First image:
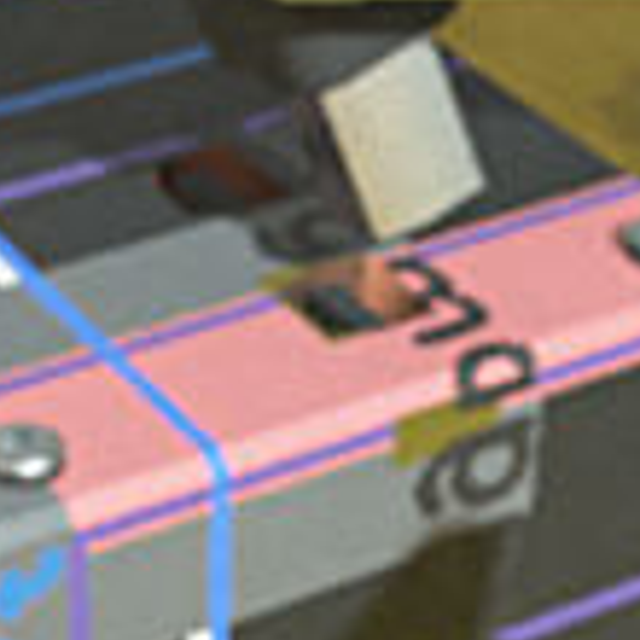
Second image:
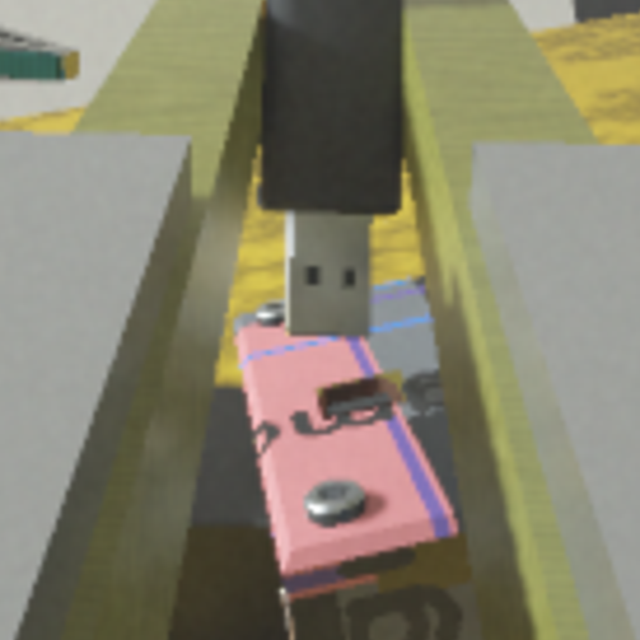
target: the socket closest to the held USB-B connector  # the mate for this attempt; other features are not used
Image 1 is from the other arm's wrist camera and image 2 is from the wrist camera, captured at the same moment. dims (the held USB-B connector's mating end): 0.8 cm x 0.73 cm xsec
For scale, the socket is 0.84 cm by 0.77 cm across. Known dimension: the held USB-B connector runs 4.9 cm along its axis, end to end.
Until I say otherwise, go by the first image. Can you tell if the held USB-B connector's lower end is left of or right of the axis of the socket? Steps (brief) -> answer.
Tip at (402, 204), socket at (353, 298)
Gap along the axis ≈ 7.6 mm
Pushed straight in, it lands at (396, 307)
Its miss has a component of 43.7 px right
Scale that way ≈ 15.76 px/mm
Offset = 43.7 / 15.76 = 2.8 mm
=> Right

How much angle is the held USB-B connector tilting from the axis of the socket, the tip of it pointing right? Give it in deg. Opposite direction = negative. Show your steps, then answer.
Tip at (402, 204)
10 mm back along its center line: (348, 64)
If it were straight, that would be at (411, 59)
The difference has a component of 61.9 px left
At about 16.68 px/mm, that's 61.9 / 16.68 = 3.7 mm
Its rear end leans asin(3.7 / 10) = 22° that way, so its tip points right
=> 22

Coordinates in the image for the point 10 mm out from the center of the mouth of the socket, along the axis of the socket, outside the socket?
(359, 160)

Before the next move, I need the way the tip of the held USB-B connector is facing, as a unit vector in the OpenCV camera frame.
[0.34, 0.79, 0.51]

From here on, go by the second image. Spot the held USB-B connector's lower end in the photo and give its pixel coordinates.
(324, 335)

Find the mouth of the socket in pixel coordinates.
(357, 396)

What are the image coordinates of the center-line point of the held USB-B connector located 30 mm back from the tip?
(332, 39)

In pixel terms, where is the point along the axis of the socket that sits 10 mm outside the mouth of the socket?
(339, 301)

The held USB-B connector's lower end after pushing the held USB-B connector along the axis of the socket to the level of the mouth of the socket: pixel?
(338, 408)

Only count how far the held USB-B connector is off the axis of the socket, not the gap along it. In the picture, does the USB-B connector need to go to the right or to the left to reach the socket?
It needs to go to the right.

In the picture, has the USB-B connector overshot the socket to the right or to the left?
It has overshot to the left.

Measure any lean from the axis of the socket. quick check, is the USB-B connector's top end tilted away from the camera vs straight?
yes

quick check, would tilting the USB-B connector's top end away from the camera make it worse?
yes
